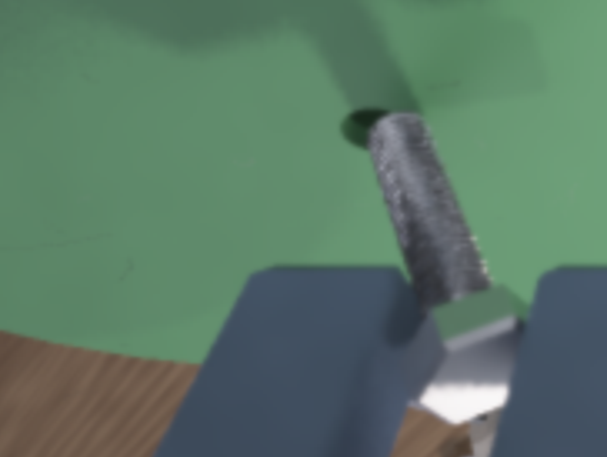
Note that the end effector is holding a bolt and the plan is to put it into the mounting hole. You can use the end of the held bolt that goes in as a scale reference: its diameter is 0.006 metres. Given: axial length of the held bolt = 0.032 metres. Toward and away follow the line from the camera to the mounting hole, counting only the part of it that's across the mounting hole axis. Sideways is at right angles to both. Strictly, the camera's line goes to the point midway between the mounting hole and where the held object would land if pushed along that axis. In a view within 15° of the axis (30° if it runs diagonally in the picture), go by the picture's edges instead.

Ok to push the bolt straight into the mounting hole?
Not yet. Tilt the bolt's rear end 19 degrees left and 15 degrees away from the camera, pivoting on its tip. Shift the bolt 2.2 mm left and 2.4 mm away from the camera. Then guide it straight in.

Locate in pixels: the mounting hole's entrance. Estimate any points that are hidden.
(374, 130)

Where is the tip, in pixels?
(397, 134)

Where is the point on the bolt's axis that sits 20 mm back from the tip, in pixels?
(447, 271)

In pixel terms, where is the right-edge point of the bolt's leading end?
(427, 133)

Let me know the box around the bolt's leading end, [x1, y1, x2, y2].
[366, 110, 428, 158]

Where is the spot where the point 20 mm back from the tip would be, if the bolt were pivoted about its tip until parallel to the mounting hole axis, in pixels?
(348, 315)

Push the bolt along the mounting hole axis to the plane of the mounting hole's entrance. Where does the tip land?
(402, 118)
